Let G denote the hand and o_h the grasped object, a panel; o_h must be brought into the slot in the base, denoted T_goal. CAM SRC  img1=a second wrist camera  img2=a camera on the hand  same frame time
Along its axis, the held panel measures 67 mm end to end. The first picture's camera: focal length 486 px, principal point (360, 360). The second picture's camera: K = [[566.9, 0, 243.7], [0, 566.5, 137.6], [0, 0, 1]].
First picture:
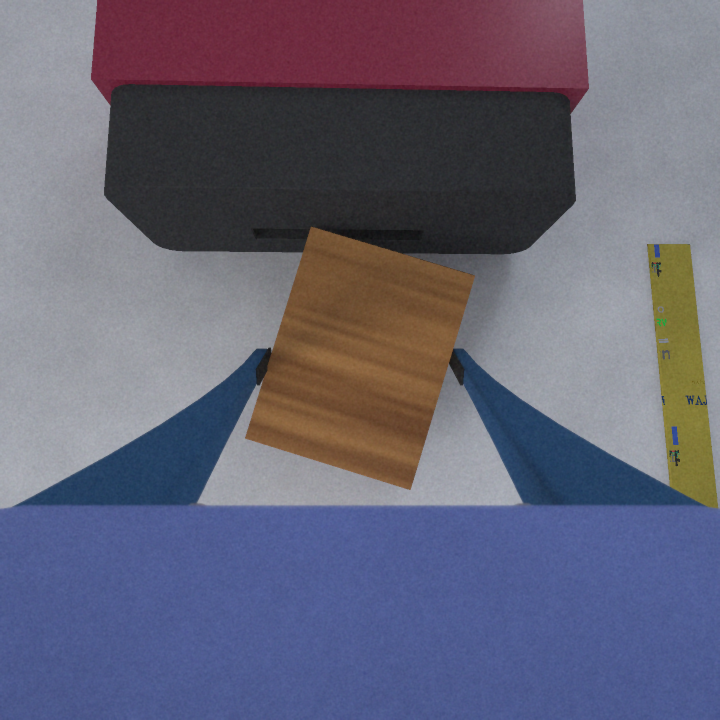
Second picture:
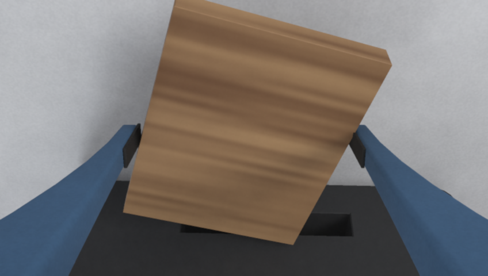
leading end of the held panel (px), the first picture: (392, 253)
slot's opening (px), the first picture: (338, 235)
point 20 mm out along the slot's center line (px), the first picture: (338, 295)
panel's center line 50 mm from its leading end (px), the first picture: (344, 408)
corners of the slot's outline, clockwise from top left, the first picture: (252, 228), (423, 230), (419, 241), (257, 239)
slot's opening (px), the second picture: (266, 222)
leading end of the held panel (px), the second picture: (210, 220)
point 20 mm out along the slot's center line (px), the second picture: (268, 181)
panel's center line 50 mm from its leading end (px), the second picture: (262, 89)
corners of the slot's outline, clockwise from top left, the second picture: (183, 209), (349, 213), (352, 235), (180, 231)
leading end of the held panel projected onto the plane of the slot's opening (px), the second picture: (211, 236)
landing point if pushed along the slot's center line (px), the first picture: (392, 228)
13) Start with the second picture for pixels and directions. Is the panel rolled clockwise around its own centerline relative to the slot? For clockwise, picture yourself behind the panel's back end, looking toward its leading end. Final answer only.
no
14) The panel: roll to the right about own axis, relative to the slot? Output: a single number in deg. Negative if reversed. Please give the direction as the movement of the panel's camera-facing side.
+2
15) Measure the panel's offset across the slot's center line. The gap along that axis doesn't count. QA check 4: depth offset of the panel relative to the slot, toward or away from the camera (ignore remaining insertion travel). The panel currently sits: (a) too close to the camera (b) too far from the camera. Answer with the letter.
a
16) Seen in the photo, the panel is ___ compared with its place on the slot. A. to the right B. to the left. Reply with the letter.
B
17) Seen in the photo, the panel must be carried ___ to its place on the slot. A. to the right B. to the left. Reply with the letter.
A
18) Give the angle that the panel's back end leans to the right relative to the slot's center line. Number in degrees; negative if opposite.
+17
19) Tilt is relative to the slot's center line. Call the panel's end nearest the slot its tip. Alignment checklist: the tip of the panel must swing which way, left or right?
right
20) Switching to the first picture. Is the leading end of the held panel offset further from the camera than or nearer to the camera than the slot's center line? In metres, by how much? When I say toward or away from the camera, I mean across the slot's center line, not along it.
nearer, 0.0051 m
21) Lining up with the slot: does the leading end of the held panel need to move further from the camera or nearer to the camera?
further
